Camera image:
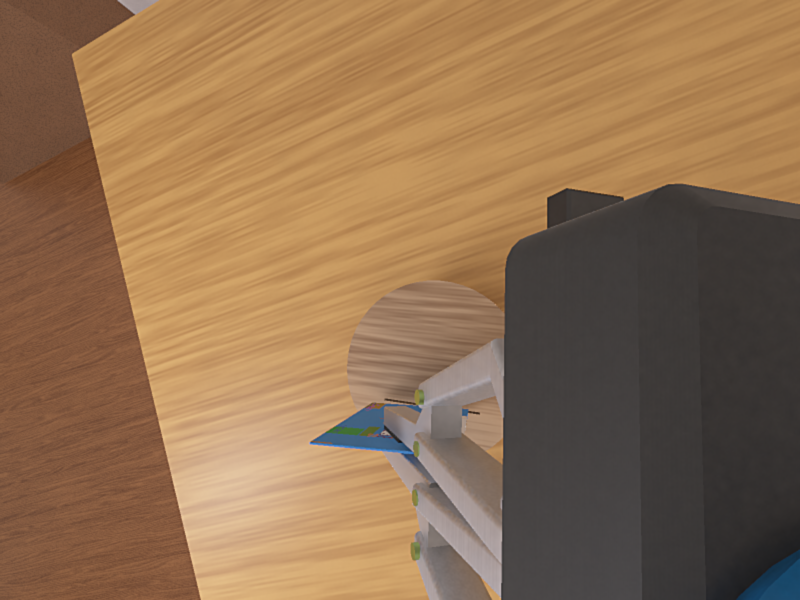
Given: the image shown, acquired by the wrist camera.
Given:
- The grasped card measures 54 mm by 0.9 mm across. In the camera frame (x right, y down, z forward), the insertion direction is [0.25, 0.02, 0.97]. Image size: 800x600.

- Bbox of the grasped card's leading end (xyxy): [374, 402, 466, 410]
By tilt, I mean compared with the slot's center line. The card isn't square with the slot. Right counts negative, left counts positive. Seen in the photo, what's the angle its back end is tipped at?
-3°
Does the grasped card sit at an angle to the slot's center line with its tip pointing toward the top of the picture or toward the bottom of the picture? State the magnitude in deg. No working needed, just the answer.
Down, 3°
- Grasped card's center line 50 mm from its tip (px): (402, 426)
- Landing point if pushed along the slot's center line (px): (420, 405)
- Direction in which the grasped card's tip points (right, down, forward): [0.20, 0.08, 0.98]
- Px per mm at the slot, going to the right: 1.8
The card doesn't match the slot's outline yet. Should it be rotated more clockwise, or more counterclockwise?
It should be rotated more clockwise.
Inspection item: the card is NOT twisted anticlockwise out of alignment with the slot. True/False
False
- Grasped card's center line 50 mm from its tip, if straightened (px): (395, 433)
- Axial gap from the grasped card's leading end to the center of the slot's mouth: 2.7 mm
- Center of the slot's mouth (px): (430, 406)
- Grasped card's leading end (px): (419, 406)
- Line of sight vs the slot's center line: 17°
